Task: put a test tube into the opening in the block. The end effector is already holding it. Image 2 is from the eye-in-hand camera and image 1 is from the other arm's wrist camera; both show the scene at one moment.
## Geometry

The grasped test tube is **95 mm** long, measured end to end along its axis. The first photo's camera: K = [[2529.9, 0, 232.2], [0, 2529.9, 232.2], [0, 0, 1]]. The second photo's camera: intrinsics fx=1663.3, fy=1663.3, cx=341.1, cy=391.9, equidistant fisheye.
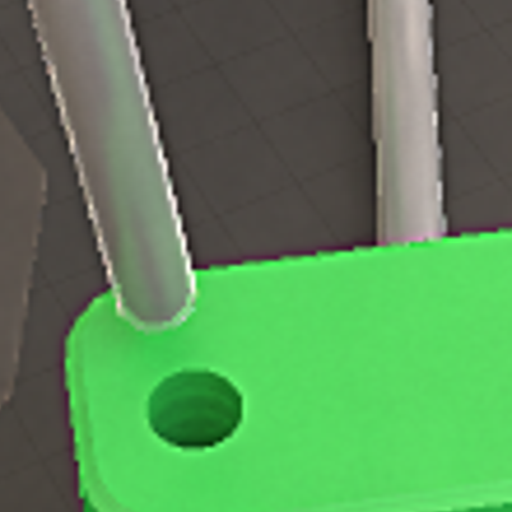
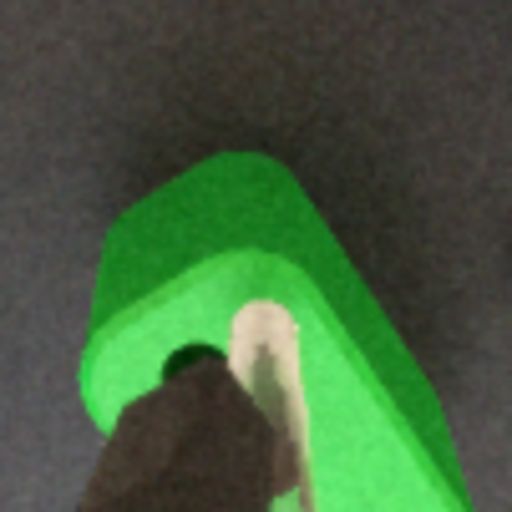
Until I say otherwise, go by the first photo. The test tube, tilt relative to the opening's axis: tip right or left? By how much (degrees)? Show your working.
Tip at [158, 303]
30 mm back along its center line: [106, 111]
If it were straight, that would be at [144, 117]
The difference has a component of 37.6 px left
At about 10.32 px/mm, that's 37.6 / 10.32 = 3.6 mm
Its back end leans asin(3.6 / 30) = 7° that way, so its tip points right
So: Right, 7 degrees
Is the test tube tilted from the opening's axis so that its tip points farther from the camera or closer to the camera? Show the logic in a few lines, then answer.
Tip at [158, 303]
30 mm back along its center line: [106, 111]
If it were straight, that would be at [144, 117]
The difference has a component of 9.8 px farther from the camera
At about 7.74 px/mm, that's 9.8 / 7.74 = 1.3 mm
Its back end leans asin(1.3 / 30) = 2° that way, so its tip points closer to the camera
So: Closer
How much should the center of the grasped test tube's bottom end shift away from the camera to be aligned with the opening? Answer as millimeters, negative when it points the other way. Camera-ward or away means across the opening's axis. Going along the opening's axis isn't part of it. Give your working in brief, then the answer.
The first photo: tip at [158, 303], opening at [194, 408]
The second photo: tip at [263, 331], opening at [198, 378]
Let g be the gap along the axis, d the offset away from the first photo's camera, and s the offset to the right in the first photo
s ≈ -3.1 mm
In the first photo it looks 11.3 mm out along the axis: 0.57 g + 0.82 d + 0.01 s = 11.3
In the second photo it looks -6.1 mm out along the axis: 0.39 g - 0.46 d + 0.8 s = -6.1
Solving: g = 3.9 mm, d = 11.1 mm
So: -11.1
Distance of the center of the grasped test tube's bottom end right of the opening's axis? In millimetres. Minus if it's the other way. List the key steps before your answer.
Tip at [158, 303], opening at [194, 408]
Gap along the axis ≈ 3.8 mm
Pushed straight in, it lands at [160, 325]
Its miss has a component of 28.8 px left
Scale that way ≈ 9.45 px/mm
Offset = 28.8 / 9.45 = 3.0 mm
So: -3.0
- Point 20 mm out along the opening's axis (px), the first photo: [187, 293]
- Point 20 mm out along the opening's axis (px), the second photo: [197, 442]
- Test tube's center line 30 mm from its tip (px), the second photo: [265, 397]
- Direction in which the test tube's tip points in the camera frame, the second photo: [-0.06, -0.28, 0.96]
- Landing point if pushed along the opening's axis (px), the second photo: [262, 320]
